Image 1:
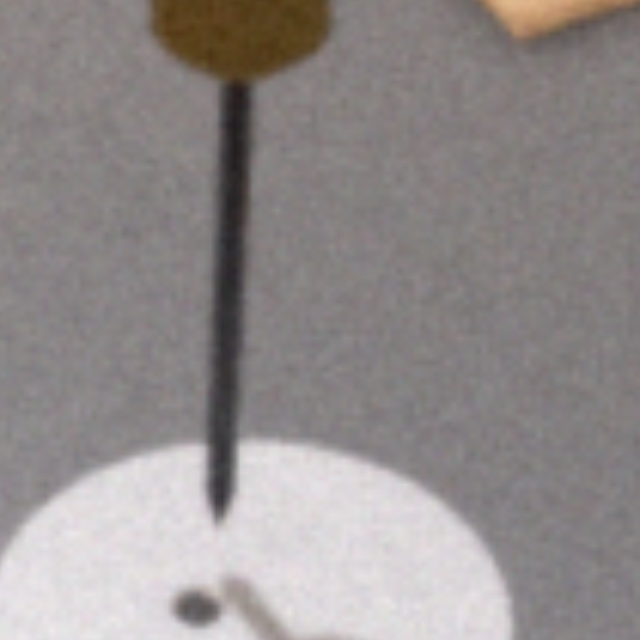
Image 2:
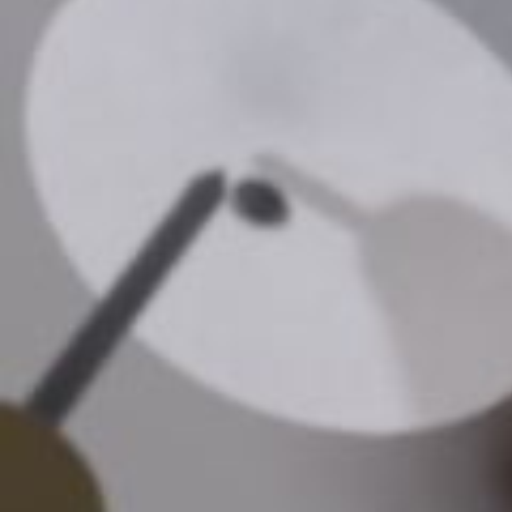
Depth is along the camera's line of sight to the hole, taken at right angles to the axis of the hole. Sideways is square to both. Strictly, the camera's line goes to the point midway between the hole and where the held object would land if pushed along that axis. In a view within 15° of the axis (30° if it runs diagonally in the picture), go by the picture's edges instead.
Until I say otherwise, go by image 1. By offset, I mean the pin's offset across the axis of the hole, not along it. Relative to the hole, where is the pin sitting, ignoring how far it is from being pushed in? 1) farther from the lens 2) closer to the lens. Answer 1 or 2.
1
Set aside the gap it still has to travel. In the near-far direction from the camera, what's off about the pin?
It's too far from the camera.
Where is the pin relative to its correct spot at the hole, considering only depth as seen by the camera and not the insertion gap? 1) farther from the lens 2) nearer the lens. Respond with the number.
1
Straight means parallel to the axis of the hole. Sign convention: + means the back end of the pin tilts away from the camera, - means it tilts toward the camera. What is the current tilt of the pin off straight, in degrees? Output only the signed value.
+2
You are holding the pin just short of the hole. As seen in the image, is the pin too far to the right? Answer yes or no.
Yes
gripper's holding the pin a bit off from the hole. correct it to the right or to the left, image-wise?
to the left
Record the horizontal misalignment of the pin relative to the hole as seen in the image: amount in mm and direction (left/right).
1.2 mm right
